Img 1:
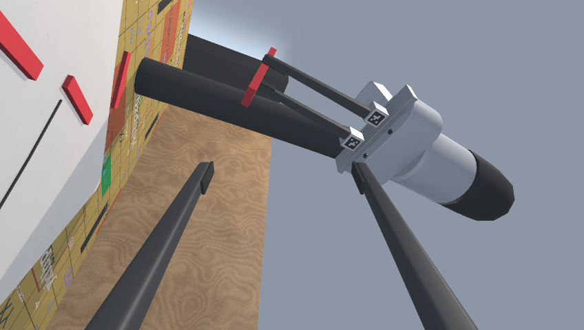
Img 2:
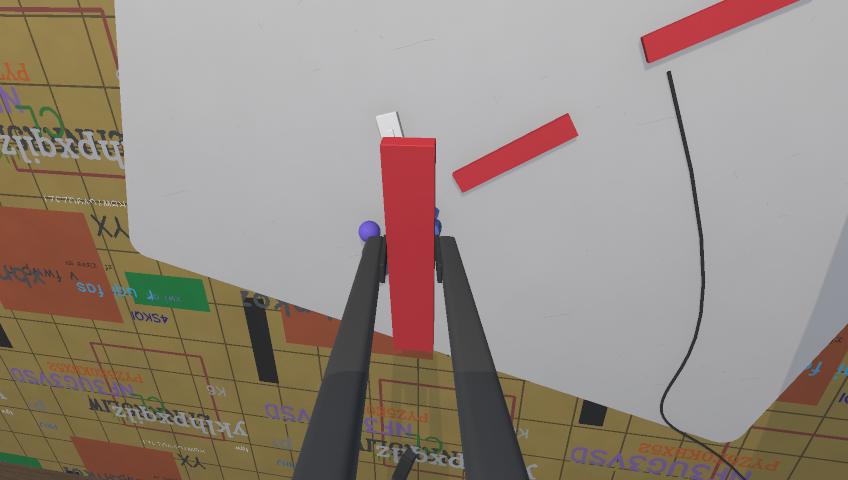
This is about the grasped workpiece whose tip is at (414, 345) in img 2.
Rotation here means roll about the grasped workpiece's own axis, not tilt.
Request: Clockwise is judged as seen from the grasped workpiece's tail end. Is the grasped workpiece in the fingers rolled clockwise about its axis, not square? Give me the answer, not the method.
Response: Yes
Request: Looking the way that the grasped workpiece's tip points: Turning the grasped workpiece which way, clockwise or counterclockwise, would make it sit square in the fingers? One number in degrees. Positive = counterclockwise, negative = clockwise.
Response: 6
